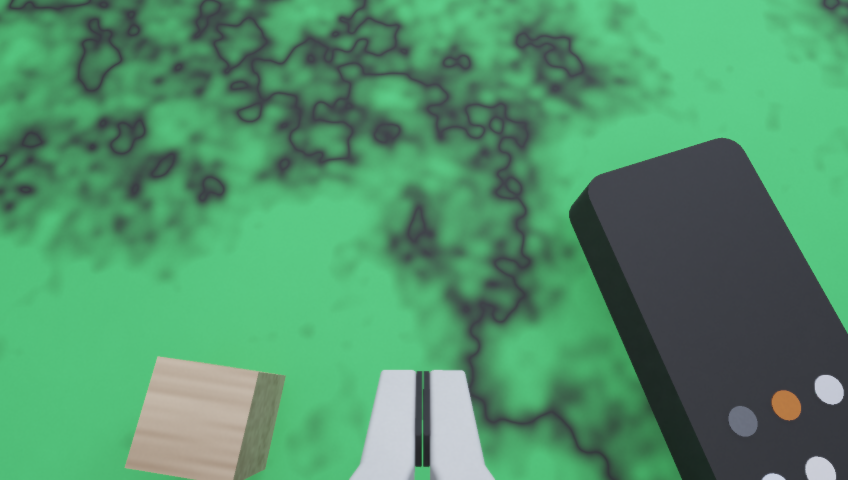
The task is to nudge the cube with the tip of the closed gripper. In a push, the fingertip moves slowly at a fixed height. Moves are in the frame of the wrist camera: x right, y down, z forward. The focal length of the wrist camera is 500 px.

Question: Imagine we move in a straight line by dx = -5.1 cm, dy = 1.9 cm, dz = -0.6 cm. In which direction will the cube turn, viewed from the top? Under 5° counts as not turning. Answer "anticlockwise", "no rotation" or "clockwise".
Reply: clockwise

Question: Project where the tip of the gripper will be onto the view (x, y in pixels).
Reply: [206, 474]

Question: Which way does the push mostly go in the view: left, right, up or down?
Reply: left

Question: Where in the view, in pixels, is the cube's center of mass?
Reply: [214, 416]

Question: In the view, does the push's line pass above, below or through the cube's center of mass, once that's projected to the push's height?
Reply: Below it

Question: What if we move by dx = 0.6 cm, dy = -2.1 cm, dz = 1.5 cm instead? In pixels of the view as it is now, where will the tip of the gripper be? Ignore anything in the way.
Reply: [444, 295]

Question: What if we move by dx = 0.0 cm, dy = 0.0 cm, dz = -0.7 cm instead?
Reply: [422, 395]
